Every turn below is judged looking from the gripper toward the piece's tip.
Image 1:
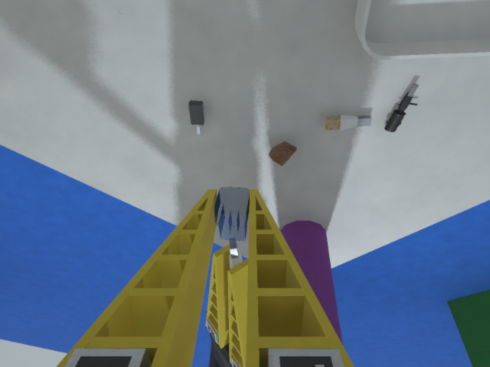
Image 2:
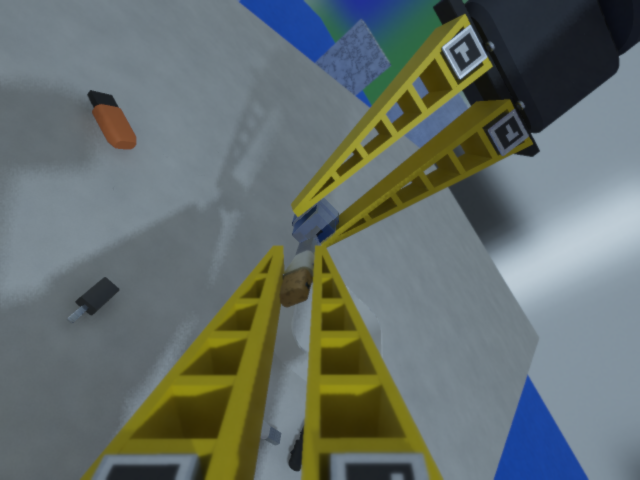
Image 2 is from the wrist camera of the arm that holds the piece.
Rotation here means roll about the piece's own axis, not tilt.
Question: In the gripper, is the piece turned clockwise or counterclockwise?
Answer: Counterclockwise

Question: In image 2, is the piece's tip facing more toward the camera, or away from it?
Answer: Away

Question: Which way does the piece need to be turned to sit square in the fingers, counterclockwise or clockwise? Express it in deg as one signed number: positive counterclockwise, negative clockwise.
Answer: -31
